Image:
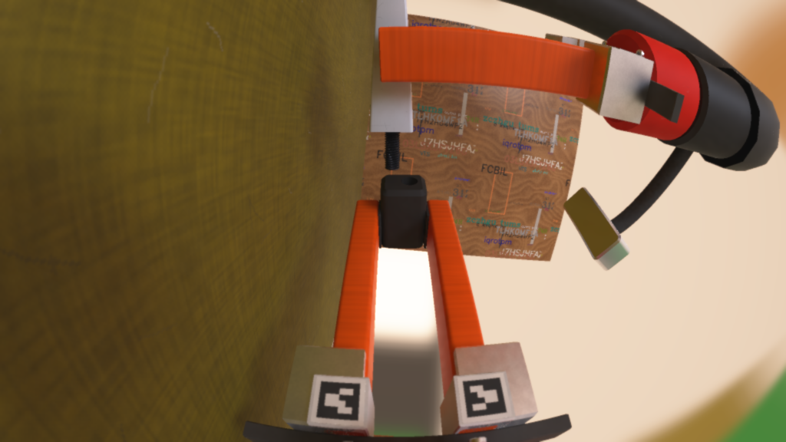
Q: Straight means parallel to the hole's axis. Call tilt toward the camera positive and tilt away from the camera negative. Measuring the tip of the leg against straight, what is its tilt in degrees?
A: +9°

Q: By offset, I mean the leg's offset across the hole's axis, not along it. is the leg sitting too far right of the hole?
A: no

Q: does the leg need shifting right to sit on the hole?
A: yes
